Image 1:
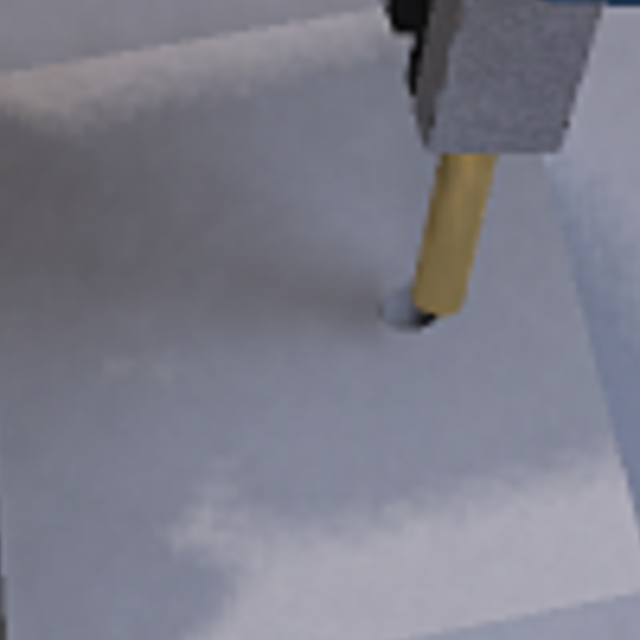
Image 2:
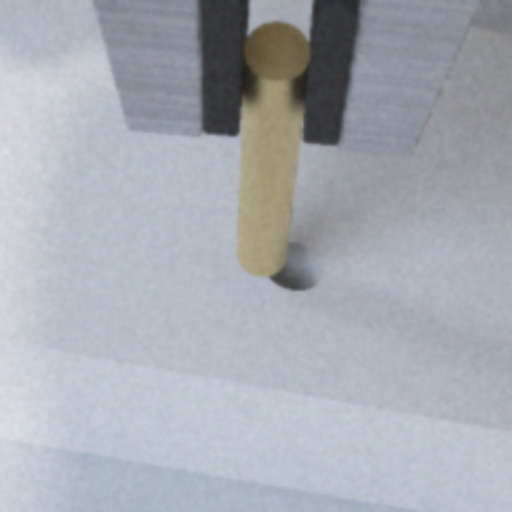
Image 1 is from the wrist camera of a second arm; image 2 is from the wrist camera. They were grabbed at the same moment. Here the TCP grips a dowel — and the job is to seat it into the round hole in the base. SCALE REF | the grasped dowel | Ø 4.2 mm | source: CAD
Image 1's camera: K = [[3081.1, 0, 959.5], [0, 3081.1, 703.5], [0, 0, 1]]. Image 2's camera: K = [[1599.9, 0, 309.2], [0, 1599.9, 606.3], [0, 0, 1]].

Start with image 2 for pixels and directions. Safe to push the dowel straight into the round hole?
No. Swing the dowel's rear end 3.2° to the right and 17.2° further from the camera, pivoting on its tip. Shift the dowel 2.9 mm to the right and 2.4 mm further from the camera. Then guide it straight in.
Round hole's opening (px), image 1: (411, 307)
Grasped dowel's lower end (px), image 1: (437, 296)
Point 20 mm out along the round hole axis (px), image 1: (368, 110)
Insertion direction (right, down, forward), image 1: [0.02, 0.63, 0.77]
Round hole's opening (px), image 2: (294, 266)
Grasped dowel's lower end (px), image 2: (261, 252)
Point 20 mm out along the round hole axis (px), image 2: (338, 89)
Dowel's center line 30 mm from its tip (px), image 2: (277, 53)
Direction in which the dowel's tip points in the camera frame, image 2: [-0.06, 0.21, 0.98]
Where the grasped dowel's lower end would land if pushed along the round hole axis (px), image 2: (255, 279)
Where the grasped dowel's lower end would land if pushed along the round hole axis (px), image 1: (444, 328)
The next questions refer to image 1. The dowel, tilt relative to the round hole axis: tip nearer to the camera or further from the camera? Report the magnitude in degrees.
Further, 4.7°
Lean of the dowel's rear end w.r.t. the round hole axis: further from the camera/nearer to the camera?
Nearer
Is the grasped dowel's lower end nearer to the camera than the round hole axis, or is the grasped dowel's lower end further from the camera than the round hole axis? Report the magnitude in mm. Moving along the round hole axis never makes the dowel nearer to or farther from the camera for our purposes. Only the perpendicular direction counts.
Nearer, 3.0 mm
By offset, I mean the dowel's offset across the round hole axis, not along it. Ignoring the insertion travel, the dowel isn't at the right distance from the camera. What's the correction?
Move it farther from the camera.
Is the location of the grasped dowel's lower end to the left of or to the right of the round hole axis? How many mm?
Right, 2.2 mm
